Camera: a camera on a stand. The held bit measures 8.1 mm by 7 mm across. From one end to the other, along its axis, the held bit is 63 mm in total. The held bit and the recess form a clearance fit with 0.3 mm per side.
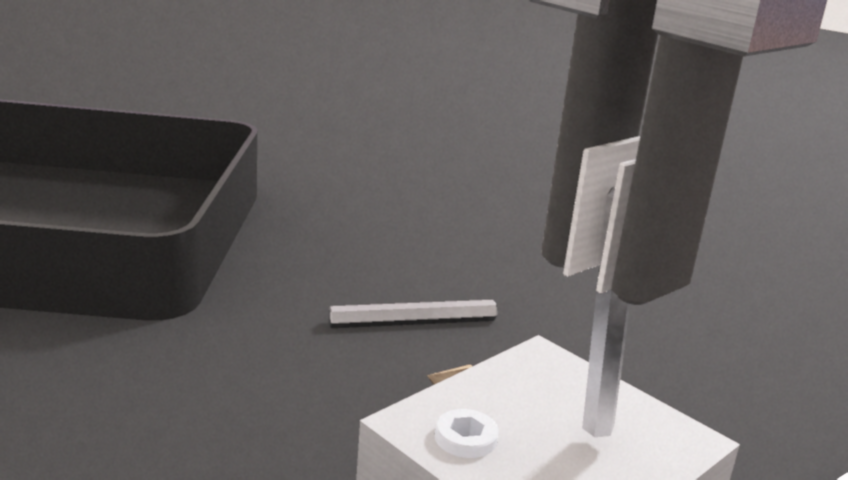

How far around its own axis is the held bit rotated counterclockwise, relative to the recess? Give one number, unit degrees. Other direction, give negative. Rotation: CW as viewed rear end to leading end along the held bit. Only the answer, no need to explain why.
-6.9
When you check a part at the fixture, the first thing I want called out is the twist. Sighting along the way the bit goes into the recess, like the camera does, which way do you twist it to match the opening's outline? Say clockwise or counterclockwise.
counterclockwise
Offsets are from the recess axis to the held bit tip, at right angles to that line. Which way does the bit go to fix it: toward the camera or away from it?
Toward the camera, 8.6 mm.
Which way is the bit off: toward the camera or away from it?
Away from the camera, 8.6 mm.
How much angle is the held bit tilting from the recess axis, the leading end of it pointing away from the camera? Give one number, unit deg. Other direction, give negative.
5.3
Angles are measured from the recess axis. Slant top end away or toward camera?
away
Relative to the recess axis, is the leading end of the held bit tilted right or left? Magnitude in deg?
Right, 3.9 degrees
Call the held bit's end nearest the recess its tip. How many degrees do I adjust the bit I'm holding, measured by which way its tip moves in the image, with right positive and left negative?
-3.9°
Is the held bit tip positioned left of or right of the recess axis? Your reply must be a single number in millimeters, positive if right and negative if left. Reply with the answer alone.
30.6
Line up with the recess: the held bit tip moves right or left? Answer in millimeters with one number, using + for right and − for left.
-30.6
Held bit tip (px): (598, 428)
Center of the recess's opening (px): (467, 426)
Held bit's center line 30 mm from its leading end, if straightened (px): (619, 320)
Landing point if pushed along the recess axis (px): (597, 430)
